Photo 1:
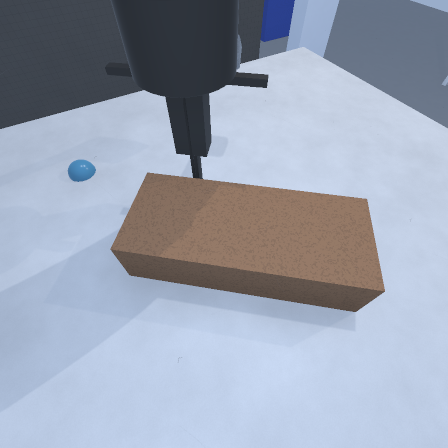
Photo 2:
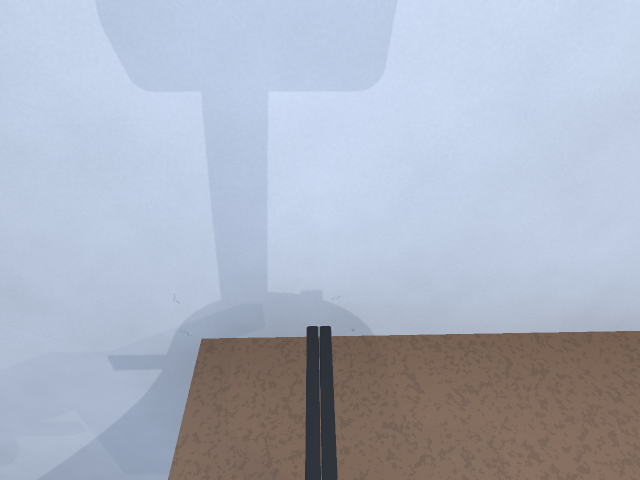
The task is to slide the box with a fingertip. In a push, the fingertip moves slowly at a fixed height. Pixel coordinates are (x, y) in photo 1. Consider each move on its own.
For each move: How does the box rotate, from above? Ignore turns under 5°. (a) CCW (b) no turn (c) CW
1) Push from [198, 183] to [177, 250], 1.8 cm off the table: a
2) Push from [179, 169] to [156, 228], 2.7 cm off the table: a
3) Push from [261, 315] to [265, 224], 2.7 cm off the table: a
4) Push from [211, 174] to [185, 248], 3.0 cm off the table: a
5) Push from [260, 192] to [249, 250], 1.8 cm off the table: c
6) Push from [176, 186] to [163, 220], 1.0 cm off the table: a
